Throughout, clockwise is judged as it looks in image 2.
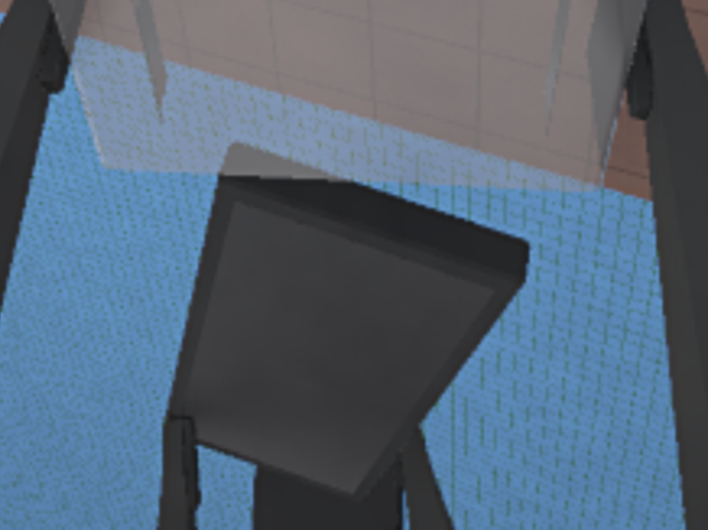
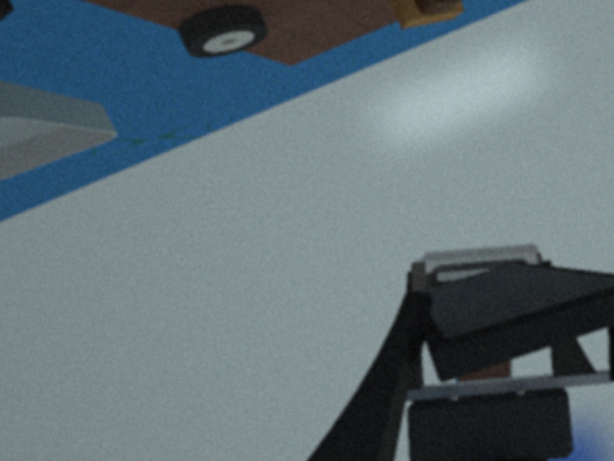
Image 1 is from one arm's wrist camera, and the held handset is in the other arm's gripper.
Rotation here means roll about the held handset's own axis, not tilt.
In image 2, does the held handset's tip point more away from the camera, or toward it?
away

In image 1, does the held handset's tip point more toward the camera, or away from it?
toward

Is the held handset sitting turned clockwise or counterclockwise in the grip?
counterclockwise
